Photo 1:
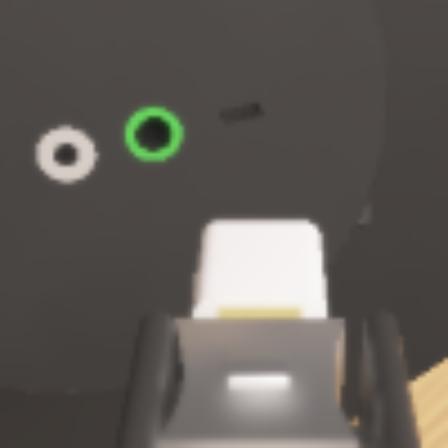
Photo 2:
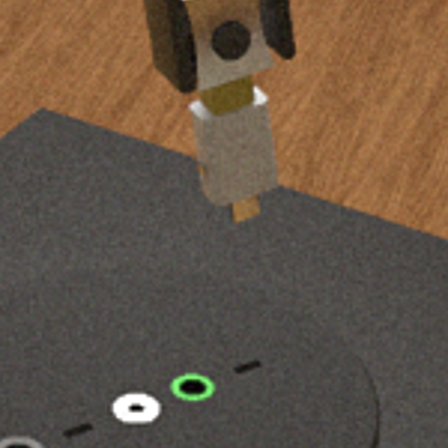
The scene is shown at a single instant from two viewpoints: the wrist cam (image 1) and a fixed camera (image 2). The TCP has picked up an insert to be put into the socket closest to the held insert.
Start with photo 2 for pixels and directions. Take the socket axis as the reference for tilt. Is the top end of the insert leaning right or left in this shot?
Left.
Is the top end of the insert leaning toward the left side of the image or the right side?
Left side
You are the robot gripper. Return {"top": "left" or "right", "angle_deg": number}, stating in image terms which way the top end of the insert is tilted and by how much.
{"top": "left", "angle_deg": 11}
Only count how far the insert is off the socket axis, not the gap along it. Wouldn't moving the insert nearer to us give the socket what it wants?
No
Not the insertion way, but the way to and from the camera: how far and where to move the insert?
1.3 mm farther from the camera
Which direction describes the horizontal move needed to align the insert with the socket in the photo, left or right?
Right
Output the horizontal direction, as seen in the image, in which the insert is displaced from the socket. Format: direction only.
left
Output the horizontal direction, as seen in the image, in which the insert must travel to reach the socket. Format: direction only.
right
